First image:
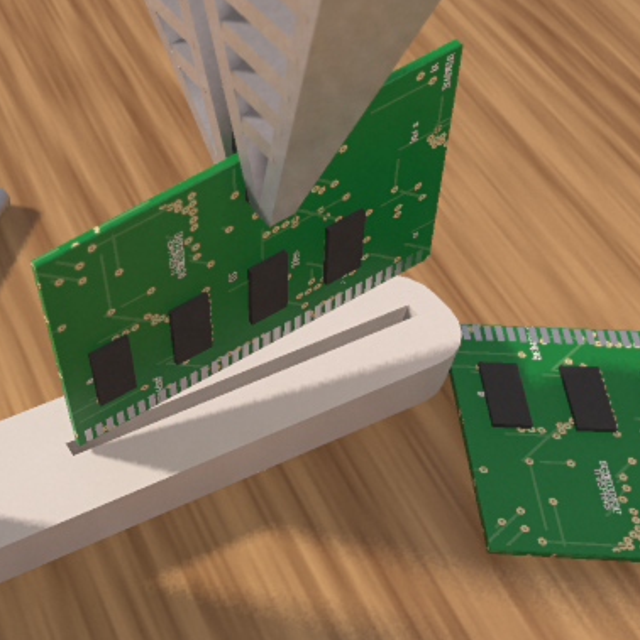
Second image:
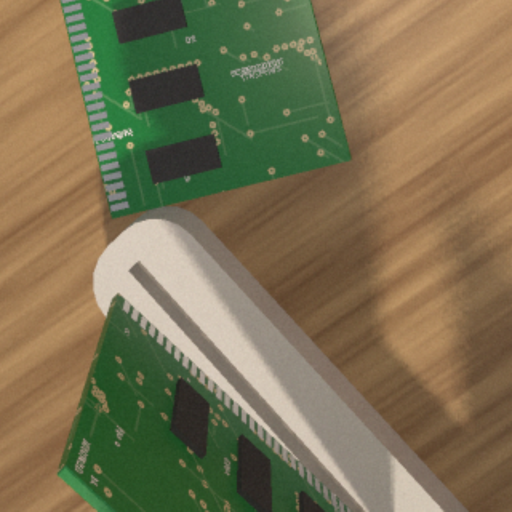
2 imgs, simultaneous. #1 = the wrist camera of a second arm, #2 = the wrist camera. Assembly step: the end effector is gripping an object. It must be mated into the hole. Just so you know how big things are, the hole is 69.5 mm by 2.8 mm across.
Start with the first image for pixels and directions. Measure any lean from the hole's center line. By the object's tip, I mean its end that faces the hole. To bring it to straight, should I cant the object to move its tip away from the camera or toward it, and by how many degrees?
Tip toward the camera, 7°
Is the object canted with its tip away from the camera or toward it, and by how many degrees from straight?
Tip away from the camera, 7°
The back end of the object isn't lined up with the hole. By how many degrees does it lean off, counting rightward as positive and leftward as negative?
-8°
